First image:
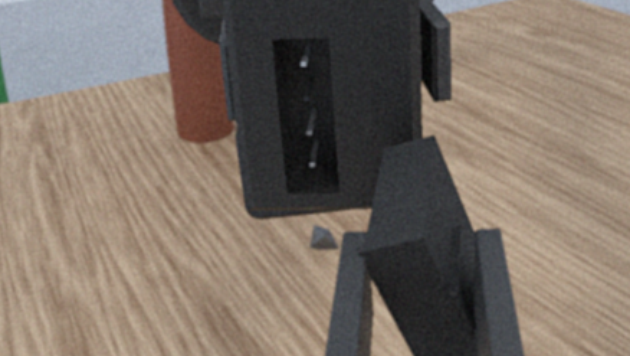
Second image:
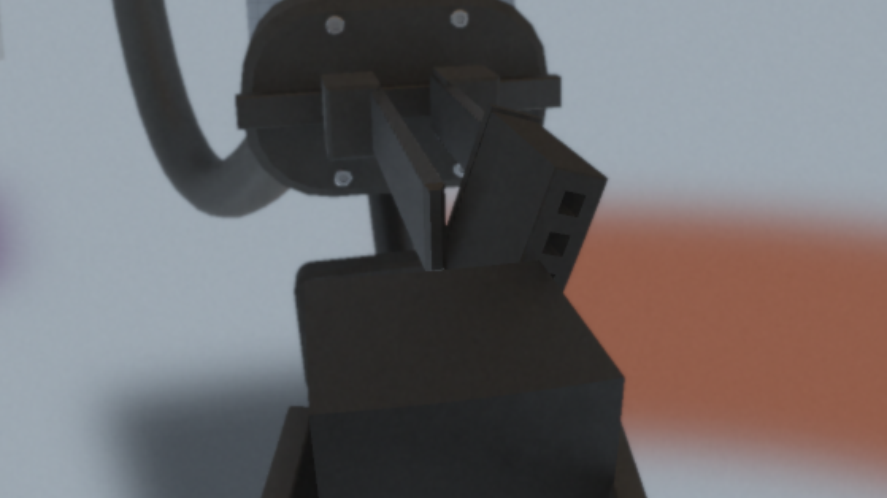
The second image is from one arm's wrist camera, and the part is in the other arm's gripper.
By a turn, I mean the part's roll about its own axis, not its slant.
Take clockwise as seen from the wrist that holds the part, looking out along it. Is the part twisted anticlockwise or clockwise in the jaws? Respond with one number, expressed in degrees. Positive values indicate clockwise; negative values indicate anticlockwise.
-19
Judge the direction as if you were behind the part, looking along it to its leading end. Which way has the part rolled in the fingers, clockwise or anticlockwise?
anticlockwise
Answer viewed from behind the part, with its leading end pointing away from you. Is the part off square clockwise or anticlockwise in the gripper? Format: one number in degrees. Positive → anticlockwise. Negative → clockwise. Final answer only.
+19
